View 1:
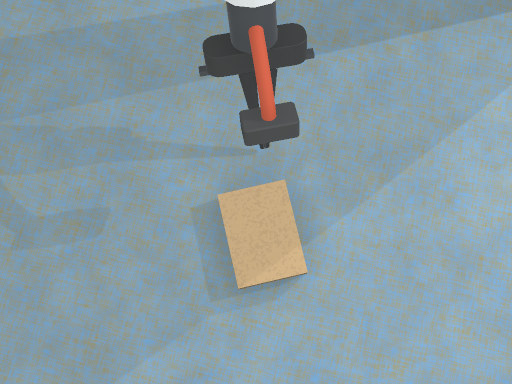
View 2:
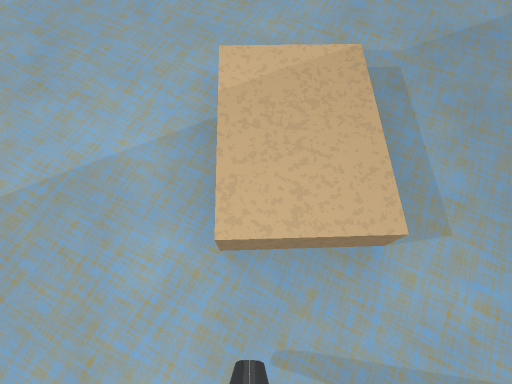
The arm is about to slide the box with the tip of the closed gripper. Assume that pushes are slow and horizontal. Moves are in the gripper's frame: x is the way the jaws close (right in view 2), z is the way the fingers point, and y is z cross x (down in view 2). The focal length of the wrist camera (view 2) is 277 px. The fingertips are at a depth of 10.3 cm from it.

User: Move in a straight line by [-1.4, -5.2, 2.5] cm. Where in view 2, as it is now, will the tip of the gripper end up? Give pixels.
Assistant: [222, 215]

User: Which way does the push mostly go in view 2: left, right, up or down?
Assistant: up

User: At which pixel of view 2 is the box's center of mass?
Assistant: [296, 139]

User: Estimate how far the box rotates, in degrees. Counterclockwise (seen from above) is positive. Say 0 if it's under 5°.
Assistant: -9
